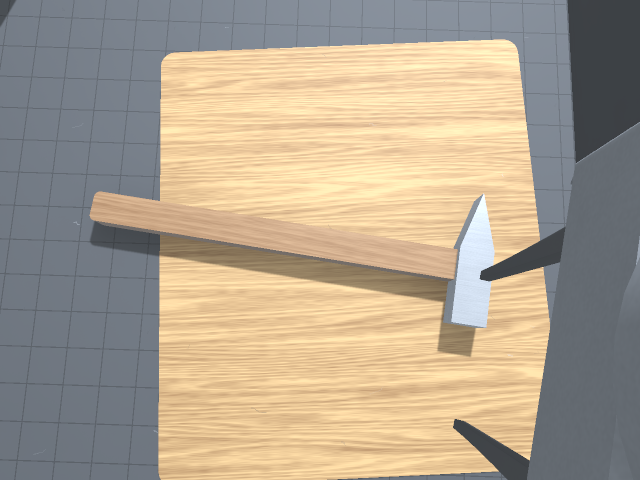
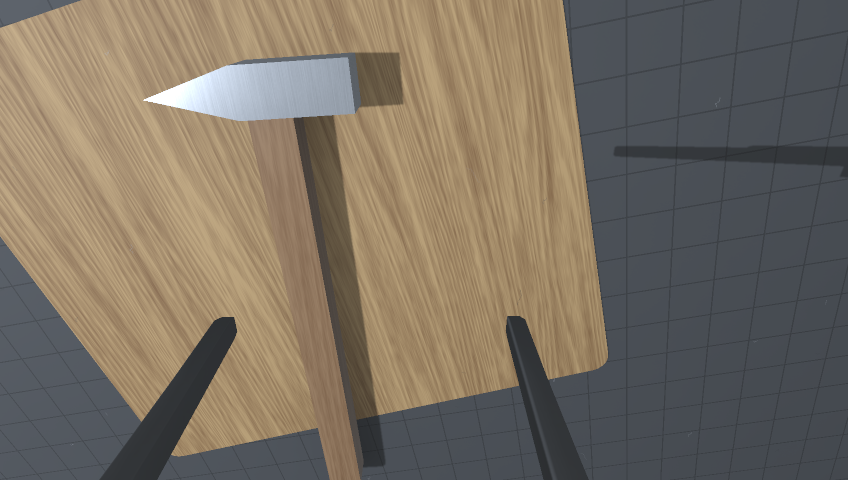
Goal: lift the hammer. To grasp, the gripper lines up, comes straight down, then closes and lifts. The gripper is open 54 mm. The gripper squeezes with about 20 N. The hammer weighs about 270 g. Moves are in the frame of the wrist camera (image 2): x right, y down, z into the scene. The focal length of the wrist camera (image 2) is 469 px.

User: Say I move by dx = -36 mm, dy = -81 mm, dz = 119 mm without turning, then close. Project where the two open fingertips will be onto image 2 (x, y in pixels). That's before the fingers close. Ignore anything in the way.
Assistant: [262, 98] and [381, 97]

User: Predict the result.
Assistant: A finger hits the hammer on the way in.

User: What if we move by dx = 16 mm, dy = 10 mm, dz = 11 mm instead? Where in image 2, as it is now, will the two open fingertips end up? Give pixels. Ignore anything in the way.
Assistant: [329, 361] and [571, 360]

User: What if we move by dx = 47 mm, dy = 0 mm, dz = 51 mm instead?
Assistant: [453, 294] and [627, 294]

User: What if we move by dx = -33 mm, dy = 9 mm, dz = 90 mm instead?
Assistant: [244, 305] and [382, 305]

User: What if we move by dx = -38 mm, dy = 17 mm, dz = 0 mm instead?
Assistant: [45, 412] and [316, 411]

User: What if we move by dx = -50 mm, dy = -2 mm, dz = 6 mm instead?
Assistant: [12, 309] and [266, 308]

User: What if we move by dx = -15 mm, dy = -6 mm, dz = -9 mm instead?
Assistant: [133, 302] and [433, 301]

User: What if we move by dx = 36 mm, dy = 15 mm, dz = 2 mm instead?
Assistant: [418, 397] and [683, 396]

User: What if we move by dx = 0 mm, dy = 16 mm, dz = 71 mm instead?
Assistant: [317, 334] and [470, 334]
